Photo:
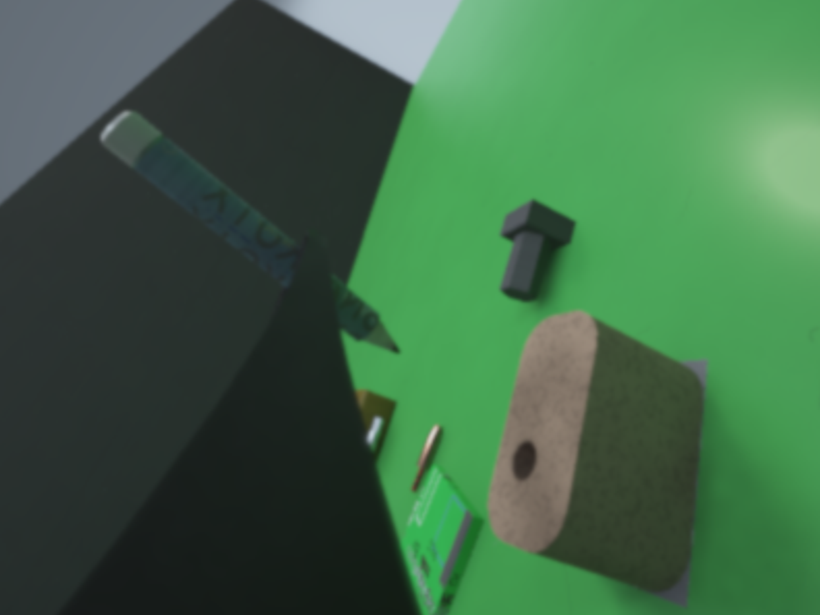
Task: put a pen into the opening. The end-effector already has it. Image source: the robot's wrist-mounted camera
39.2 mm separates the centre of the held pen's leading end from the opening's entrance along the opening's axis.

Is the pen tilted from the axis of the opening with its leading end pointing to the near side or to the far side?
Far side
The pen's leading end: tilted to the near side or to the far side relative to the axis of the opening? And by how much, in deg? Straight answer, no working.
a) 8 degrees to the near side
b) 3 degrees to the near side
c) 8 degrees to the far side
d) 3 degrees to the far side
c
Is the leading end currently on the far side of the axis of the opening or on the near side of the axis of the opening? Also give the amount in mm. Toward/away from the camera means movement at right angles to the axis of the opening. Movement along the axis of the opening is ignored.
16 mm to the far side
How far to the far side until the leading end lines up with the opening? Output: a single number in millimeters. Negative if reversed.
-16
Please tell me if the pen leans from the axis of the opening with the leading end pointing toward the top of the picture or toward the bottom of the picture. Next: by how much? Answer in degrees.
13 degrees down
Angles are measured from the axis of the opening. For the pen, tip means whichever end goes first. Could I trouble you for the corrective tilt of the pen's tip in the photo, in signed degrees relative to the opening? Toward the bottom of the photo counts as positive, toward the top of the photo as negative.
-13°
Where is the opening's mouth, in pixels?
[523, 460]
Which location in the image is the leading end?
[399, 352]
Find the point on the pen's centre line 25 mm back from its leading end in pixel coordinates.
[333, 300]
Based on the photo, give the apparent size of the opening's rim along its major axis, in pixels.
40
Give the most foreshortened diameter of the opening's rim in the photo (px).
23
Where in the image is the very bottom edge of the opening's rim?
[517, 479]
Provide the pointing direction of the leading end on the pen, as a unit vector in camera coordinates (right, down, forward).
[0.68, 0.63, 0.37]
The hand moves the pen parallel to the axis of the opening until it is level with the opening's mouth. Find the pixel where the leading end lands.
[509, 400]
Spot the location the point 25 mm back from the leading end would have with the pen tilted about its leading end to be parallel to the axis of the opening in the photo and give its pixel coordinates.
[319, 318]
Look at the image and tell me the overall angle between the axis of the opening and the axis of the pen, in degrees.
15
